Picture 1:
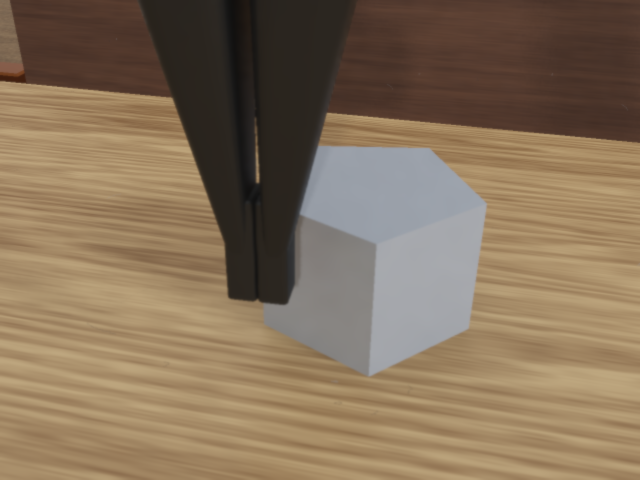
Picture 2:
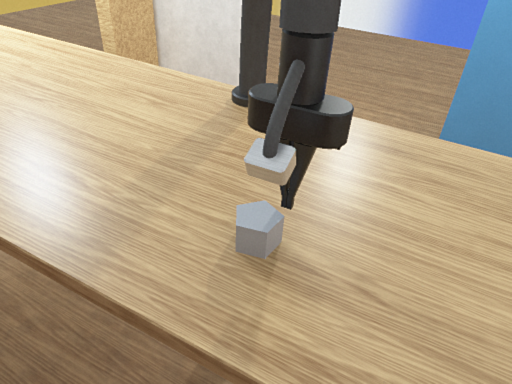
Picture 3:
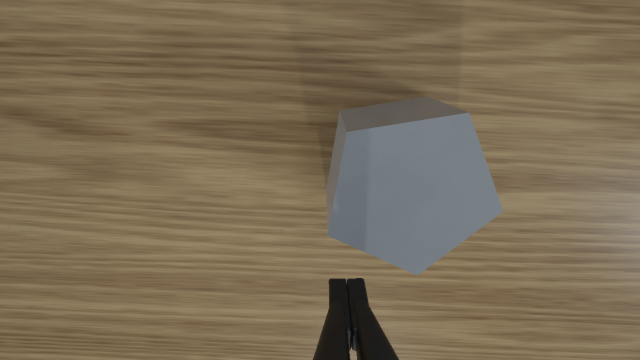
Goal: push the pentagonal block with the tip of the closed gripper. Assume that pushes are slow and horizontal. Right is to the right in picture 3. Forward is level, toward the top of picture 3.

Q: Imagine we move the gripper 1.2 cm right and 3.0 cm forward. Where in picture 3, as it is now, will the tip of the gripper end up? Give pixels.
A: (380, 225)

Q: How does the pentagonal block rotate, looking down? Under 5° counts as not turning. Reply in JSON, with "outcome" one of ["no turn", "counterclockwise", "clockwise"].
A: {"outcome": "no turn"}
